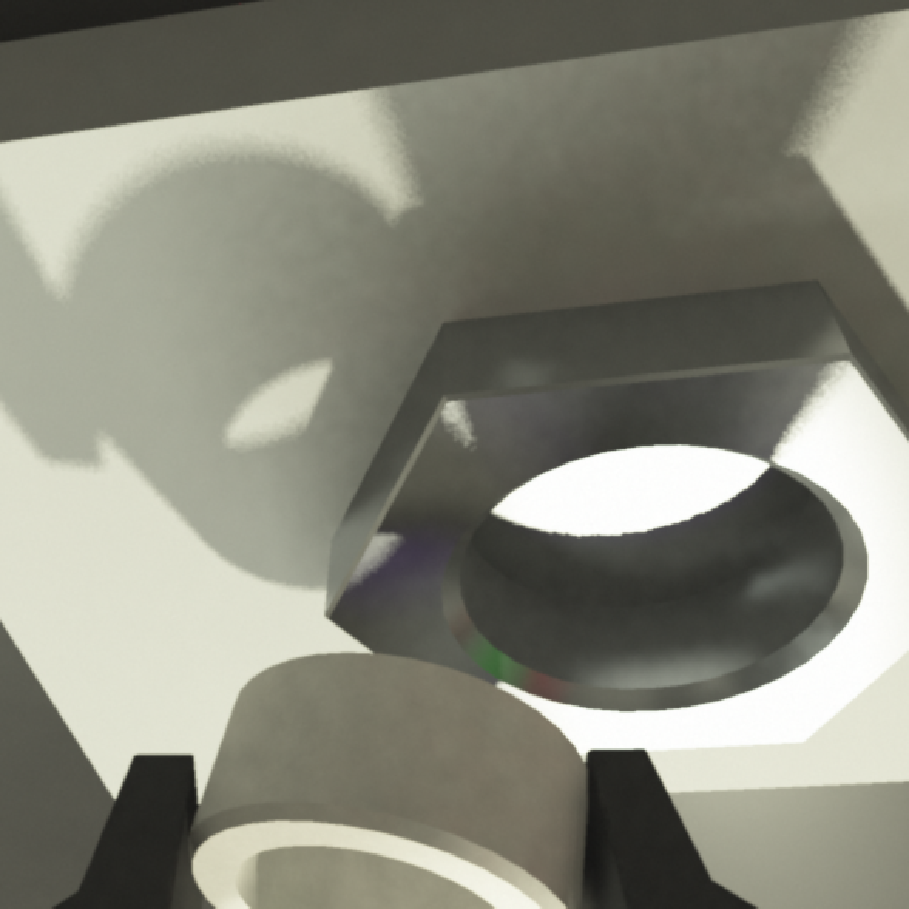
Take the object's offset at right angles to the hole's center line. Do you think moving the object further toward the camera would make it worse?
No
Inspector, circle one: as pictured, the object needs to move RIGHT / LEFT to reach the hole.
Right
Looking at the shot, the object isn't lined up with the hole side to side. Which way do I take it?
Right
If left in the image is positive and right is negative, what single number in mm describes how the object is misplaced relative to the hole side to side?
+23 mm
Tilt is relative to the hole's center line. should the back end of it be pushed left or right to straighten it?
right
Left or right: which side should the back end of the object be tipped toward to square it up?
Right
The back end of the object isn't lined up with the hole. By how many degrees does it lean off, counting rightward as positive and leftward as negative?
-10°
